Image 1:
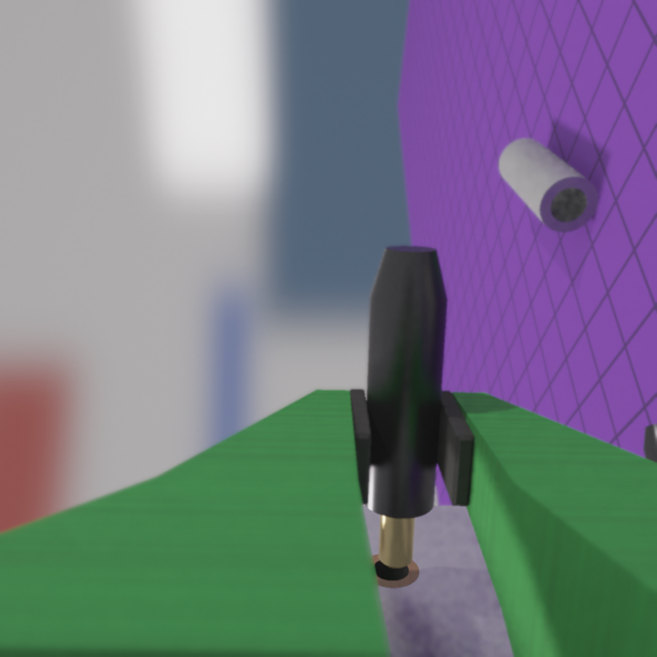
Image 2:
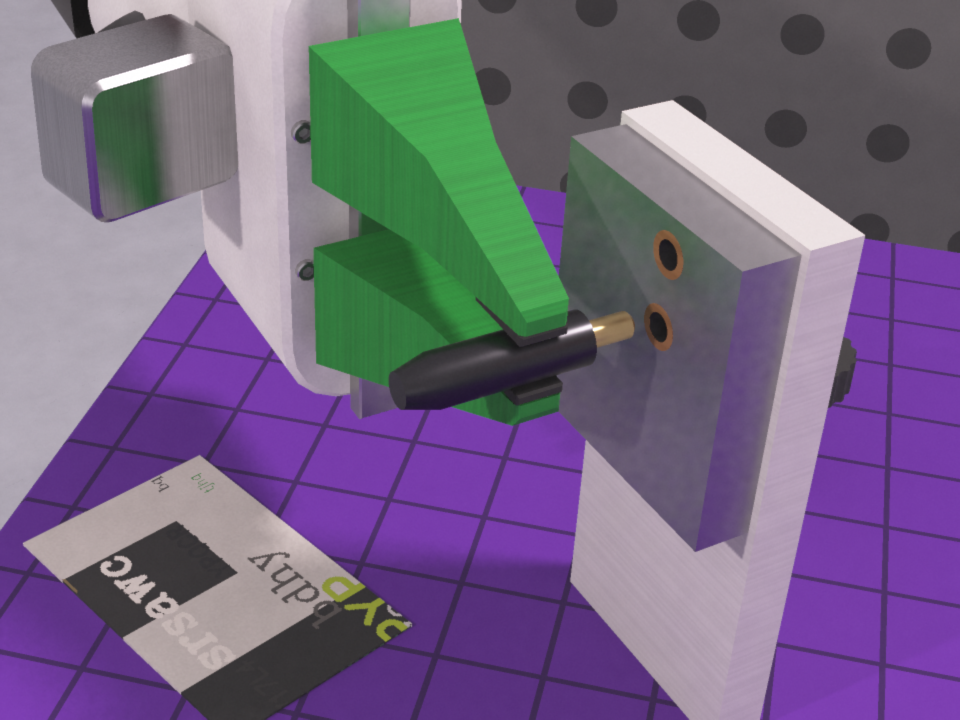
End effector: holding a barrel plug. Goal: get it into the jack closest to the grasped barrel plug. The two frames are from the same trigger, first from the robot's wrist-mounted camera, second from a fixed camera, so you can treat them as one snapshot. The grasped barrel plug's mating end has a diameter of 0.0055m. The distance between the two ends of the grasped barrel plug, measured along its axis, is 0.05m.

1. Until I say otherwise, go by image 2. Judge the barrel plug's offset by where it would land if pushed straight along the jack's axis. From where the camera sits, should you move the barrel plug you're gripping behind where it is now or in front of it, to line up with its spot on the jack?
In front
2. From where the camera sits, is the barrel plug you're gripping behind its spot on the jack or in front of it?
Behind
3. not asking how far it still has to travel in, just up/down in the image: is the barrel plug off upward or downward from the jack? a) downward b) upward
b
